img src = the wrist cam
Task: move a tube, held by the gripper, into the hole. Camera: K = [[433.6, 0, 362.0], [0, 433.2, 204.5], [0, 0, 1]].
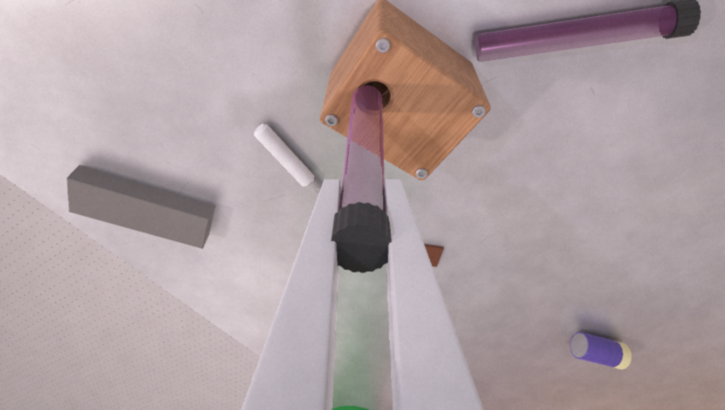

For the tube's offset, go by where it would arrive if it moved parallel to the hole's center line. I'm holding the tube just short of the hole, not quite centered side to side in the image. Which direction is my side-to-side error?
Leftward.

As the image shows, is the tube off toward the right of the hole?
No

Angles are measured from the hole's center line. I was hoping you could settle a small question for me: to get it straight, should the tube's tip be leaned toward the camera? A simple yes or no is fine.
Yes
